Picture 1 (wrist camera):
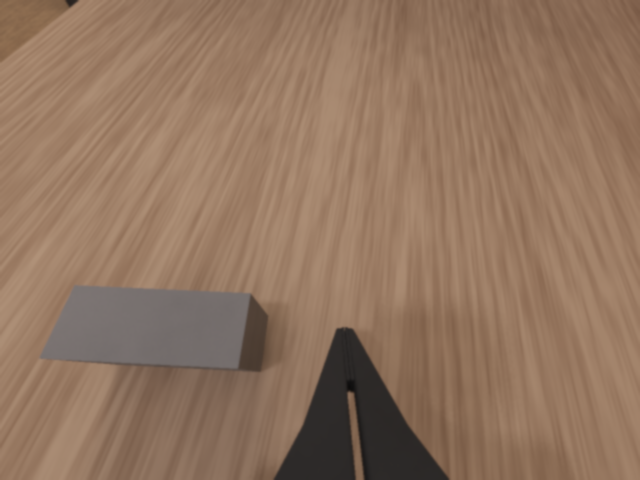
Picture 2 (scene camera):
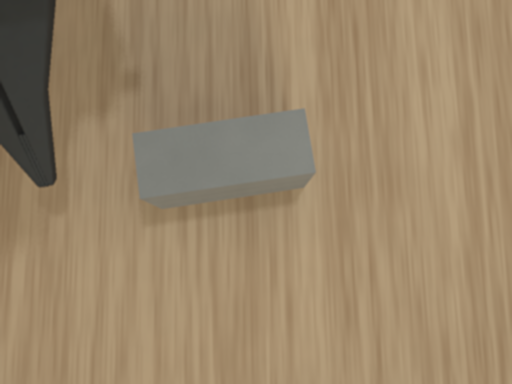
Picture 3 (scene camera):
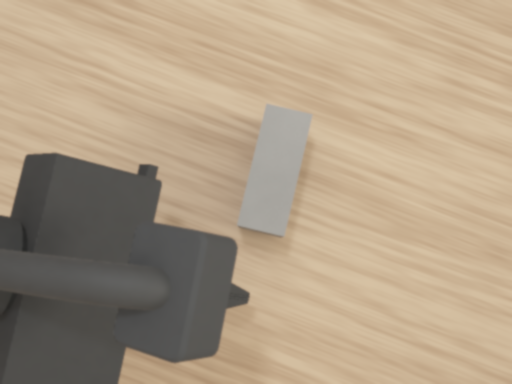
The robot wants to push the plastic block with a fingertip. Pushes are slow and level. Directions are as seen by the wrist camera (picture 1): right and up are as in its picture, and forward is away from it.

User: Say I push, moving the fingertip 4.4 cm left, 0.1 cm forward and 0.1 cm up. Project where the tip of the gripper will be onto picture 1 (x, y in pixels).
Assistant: [237, 329]

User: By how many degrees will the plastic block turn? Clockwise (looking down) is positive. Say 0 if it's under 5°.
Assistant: 0
